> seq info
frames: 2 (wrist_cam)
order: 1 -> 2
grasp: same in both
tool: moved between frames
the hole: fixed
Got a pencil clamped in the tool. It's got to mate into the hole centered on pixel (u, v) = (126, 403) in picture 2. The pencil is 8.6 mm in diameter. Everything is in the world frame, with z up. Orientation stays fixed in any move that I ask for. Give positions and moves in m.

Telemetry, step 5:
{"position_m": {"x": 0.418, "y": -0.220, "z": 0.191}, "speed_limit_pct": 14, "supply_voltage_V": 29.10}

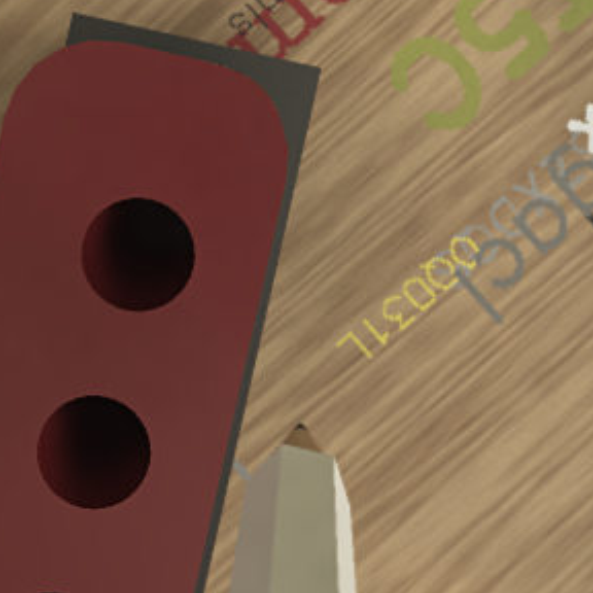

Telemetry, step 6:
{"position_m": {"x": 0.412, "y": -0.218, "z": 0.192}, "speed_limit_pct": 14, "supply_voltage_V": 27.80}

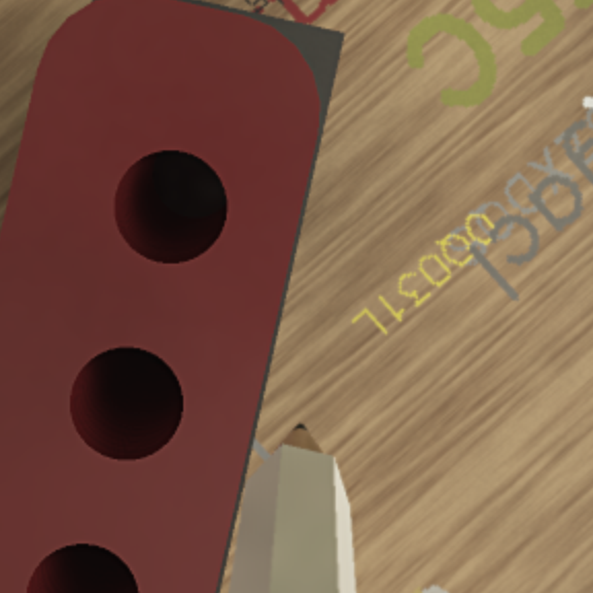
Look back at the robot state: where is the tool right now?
{"x": 0.412, "y": -0.218, "z": 0.192}
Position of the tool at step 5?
{"x": 0.418, "y": -0.220, "z": 0.191}
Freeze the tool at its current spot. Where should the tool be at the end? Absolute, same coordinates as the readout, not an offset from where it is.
{"x": 0.412, "y": -0.218, "z": 0.192}
